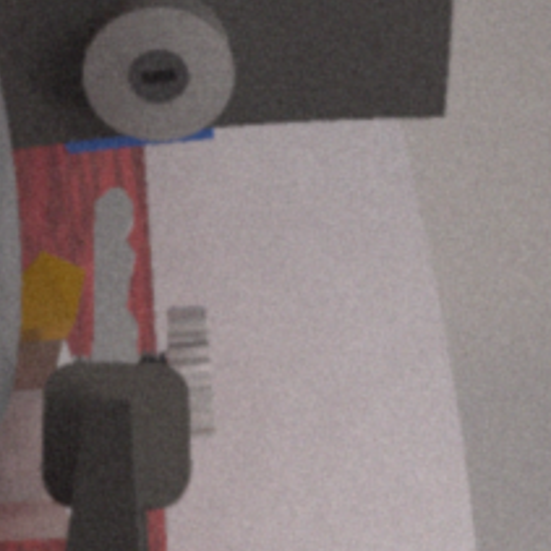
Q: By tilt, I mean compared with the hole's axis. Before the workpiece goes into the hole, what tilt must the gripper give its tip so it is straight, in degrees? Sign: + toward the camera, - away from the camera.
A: -25.2°
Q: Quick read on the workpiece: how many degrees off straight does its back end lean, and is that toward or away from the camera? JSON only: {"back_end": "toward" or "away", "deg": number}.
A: {"back_end": "away", "deg": 25.2}
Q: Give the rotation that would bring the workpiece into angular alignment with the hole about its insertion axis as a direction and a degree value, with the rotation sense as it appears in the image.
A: anticlockwise 10.2 deg
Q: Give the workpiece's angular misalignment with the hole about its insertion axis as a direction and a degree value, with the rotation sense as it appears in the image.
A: clockwise 10.2 deg
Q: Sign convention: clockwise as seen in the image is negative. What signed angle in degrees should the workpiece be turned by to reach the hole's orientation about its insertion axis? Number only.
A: 10.2
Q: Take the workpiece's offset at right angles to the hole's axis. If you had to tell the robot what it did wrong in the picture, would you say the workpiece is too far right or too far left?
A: I'd say it's too far left.
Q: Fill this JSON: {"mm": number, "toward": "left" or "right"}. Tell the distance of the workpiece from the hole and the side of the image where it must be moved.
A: {"mm": 7.7, "toward": "right"}
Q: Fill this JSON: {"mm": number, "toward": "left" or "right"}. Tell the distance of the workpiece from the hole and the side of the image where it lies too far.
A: {"mm": 7.7, "toward": "left"}
